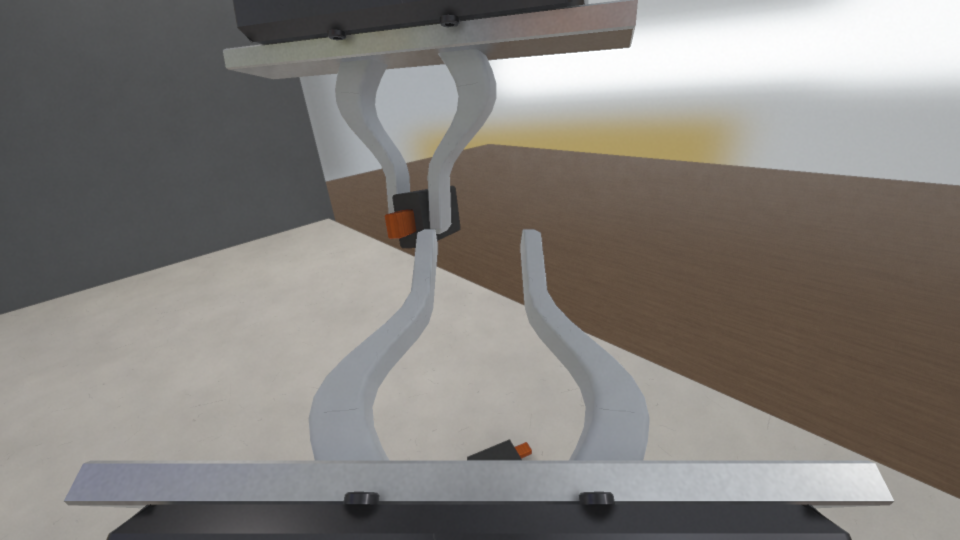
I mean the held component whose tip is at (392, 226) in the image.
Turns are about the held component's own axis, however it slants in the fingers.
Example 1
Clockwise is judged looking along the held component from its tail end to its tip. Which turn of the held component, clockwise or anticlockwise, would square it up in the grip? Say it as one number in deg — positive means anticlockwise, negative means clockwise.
6

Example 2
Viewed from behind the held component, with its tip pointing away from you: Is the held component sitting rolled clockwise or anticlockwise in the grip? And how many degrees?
6° clockwise
